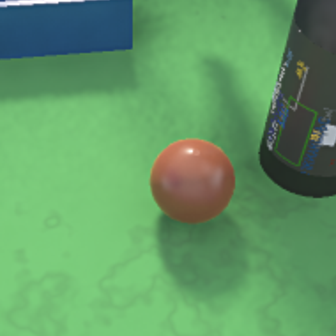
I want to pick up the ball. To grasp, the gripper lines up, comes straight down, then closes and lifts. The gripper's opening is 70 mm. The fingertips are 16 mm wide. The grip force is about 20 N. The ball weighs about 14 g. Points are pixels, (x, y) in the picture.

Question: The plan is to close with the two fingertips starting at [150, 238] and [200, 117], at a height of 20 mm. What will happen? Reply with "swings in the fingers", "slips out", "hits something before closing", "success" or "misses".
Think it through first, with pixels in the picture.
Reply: Way in: clear.
The fingers overlap it by 15 mm from their tips.
Width at the pads: 34 mm
Once gripped, the pads press on it about 10° from head-on.
Weight: about 14 g
Center of mass: [192, 181], 6 mm horizontally from the middle of where it's gripped
The pads can hold that.
Answer: success
